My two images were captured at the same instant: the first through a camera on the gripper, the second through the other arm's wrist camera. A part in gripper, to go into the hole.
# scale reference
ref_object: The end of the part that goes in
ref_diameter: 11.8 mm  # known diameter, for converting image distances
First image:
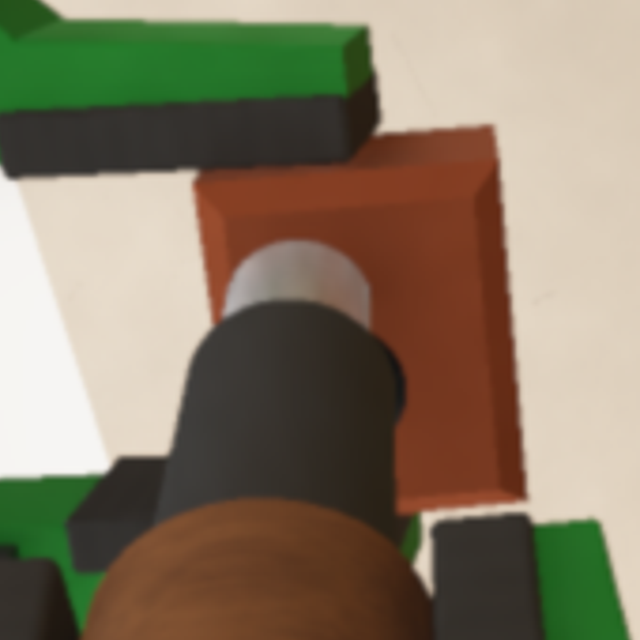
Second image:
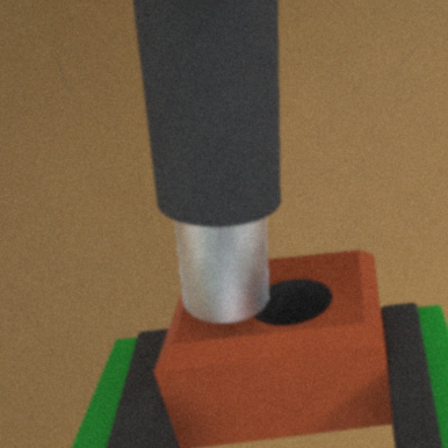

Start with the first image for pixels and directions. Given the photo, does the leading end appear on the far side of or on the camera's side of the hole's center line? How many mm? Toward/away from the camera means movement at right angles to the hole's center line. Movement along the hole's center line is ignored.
Camera's side, 7.8 mm

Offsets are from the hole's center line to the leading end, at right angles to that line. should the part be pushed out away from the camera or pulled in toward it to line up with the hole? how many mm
pushed out away from the camera, 7.8 mm

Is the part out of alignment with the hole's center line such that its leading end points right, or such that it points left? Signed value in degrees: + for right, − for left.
-3

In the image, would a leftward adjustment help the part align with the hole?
No

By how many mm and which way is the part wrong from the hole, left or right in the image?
4.3 mm left

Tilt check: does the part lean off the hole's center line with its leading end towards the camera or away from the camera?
Towards

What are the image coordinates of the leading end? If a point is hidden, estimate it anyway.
(300, 304)

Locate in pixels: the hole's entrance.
(335, 391)

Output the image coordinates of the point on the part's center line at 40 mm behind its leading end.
(273, 570)

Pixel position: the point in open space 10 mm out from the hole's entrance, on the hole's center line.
(328, 432)

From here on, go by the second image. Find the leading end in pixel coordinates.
(227, 300)

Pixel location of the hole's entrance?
(291, 301)

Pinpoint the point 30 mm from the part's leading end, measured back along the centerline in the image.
(213, 91)

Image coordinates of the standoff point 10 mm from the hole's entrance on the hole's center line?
(280, 242)

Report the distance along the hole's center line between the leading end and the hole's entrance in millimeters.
2.5 mm

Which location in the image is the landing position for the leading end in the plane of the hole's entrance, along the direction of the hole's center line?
(230, 314)

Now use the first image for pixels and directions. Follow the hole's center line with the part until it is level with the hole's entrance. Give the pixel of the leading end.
(302, 295)
